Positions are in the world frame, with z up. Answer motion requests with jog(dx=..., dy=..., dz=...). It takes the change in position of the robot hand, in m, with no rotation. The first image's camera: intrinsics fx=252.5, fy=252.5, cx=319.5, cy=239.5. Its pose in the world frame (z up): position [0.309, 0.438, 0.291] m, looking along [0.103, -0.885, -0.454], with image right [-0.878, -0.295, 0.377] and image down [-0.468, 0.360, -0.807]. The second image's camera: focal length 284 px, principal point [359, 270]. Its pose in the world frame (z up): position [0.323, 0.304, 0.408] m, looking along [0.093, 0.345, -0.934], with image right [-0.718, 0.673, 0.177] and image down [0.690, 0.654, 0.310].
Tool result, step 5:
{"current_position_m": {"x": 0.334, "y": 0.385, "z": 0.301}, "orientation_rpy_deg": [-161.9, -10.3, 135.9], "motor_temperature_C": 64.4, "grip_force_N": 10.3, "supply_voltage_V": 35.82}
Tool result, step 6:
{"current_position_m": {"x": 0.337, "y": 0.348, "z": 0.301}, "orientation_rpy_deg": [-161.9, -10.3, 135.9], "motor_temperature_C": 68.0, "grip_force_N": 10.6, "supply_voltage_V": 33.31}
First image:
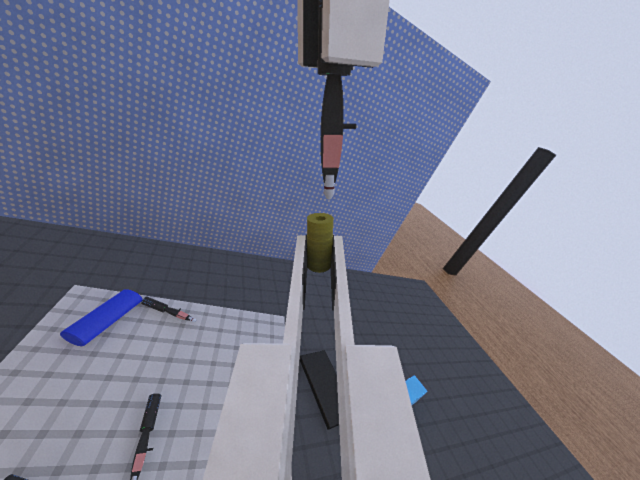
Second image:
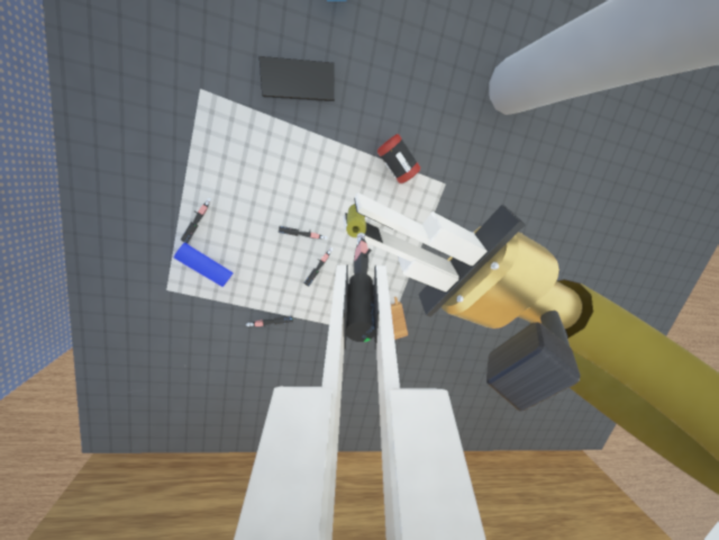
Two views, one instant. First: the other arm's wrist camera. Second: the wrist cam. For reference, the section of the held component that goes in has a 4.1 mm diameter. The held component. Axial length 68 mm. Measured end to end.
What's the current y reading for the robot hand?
0.348 m

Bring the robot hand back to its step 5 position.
jog(dx=-0.003, dy=0.037, dz=0.000)

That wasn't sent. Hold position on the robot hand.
jog(dx=0.000, dy=0.000, dz=0.000)
